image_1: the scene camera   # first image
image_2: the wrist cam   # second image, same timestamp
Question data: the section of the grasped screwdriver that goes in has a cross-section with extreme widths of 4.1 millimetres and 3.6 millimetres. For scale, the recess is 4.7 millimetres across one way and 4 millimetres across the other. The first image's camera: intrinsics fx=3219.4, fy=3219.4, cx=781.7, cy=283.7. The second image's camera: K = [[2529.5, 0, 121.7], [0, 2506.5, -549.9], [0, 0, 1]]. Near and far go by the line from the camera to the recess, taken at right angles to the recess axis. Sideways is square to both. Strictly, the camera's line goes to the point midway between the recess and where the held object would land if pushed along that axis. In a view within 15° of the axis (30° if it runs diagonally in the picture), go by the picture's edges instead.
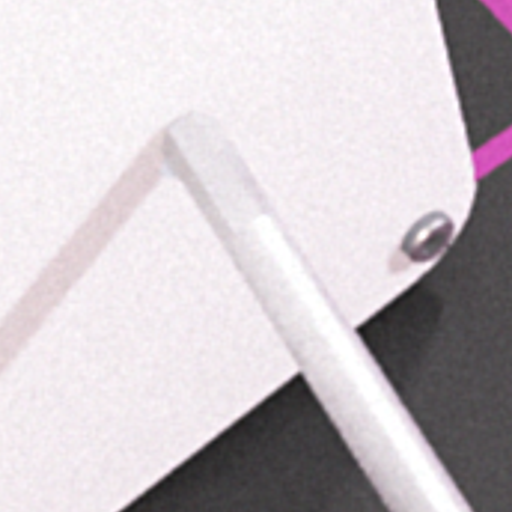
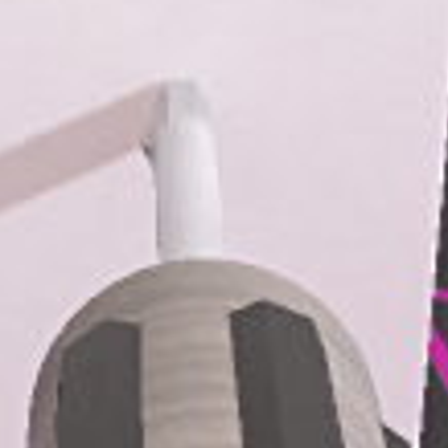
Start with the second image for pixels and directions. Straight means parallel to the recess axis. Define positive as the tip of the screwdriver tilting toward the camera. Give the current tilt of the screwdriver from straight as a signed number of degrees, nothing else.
-6

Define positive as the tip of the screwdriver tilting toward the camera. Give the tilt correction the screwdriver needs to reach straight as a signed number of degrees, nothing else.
6

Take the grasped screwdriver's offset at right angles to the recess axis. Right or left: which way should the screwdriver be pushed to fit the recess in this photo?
It should be pushed to the left.

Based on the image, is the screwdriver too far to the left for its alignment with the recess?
No

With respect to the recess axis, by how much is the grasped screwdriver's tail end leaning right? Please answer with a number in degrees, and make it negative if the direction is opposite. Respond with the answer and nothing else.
-8

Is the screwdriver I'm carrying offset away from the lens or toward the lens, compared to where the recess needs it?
It's offset toward the lens.

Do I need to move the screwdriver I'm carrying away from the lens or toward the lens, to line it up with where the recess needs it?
I need to move it away from the lens.
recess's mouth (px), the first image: [187, 154]
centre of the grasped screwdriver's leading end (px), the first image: [186, 130]
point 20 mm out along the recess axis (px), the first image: [376, 347]
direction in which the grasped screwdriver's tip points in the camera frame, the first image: [-0.53, -0.72, 0.45]
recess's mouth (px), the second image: [170, 143]
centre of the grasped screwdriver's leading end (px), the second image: [181, 102]
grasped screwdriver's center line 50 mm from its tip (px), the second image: [201, 393]
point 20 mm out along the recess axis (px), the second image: [231, 248]
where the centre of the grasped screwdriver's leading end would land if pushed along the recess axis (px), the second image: [179, 100]
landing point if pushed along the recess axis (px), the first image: [182, 125]

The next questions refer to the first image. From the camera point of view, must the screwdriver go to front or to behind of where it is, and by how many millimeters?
To behind, 3.0 mm

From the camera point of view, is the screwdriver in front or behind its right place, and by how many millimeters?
In front, 3.0 mm

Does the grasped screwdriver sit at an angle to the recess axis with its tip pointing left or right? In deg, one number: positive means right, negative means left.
10

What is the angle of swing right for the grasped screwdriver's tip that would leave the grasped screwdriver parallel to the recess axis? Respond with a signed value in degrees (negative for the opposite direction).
-10
